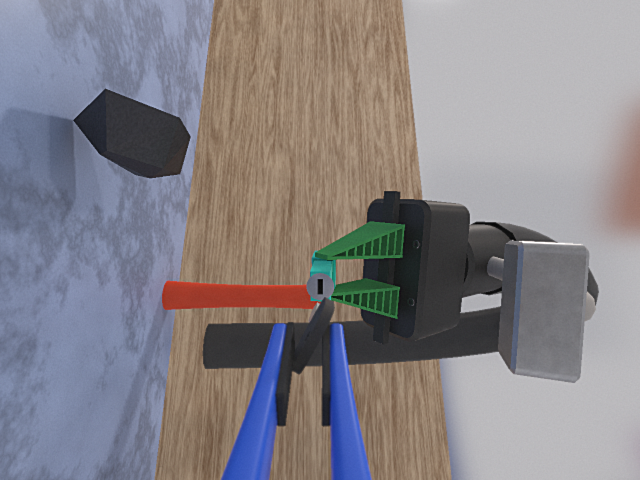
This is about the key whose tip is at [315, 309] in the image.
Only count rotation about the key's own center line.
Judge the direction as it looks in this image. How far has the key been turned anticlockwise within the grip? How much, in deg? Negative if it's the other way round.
-29

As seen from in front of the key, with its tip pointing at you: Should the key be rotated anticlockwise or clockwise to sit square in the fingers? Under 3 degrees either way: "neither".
Clockwise

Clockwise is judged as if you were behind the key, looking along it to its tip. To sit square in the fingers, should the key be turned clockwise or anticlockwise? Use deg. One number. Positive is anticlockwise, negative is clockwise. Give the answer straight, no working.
29

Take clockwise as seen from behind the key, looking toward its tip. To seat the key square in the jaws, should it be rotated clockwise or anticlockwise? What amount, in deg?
Anticlockwise, 29 degrees
